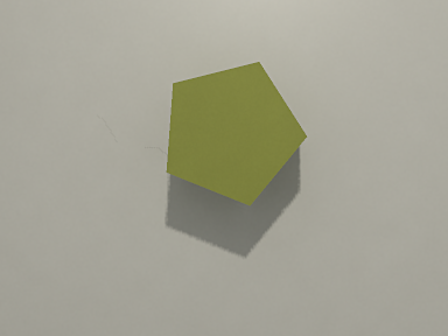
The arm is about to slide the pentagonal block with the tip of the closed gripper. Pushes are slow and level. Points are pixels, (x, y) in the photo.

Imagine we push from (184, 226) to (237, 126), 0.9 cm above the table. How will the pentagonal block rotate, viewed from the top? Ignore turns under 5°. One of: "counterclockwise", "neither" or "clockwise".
neither

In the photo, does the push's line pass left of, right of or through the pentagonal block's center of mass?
Through it

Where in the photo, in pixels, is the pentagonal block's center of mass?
(231, 134)

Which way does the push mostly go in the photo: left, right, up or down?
up
